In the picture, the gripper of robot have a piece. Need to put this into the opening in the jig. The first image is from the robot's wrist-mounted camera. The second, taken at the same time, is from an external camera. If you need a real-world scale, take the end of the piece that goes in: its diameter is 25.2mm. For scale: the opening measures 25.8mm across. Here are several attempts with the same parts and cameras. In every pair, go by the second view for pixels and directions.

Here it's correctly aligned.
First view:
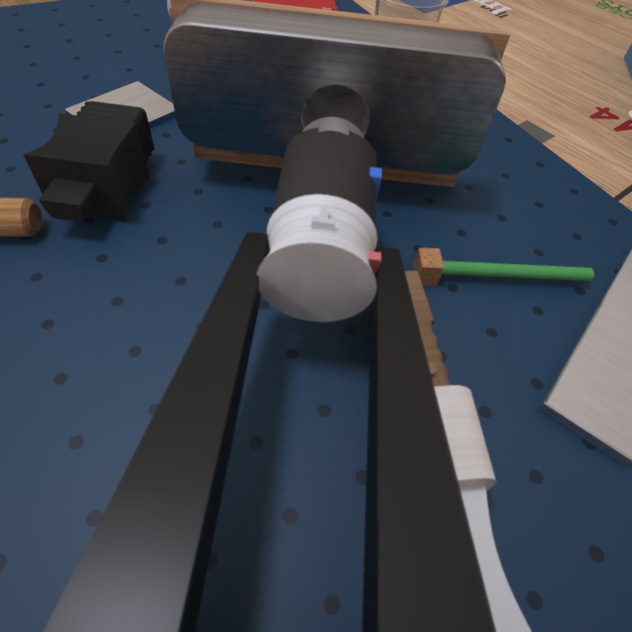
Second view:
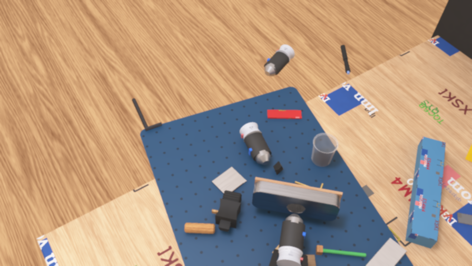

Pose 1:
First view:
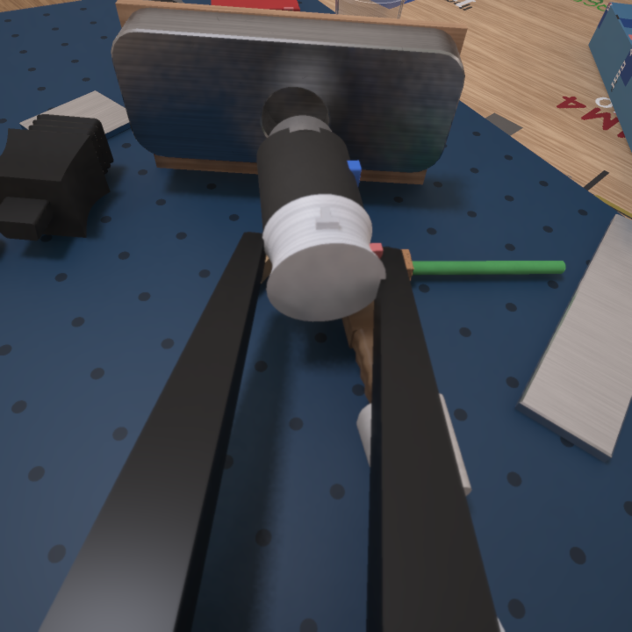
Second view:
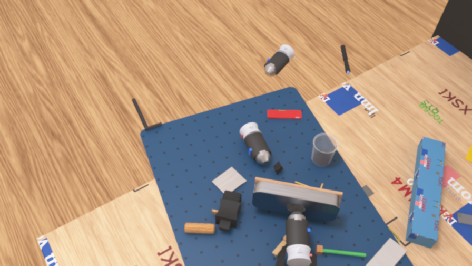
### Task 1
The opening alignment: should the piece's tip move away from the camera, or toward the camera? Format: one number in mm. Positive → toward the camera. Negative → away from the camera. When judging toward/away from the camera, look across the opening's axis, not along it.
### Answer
1.1
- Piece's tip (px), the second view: (296, 213)
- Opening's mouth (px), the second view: (295, 208)
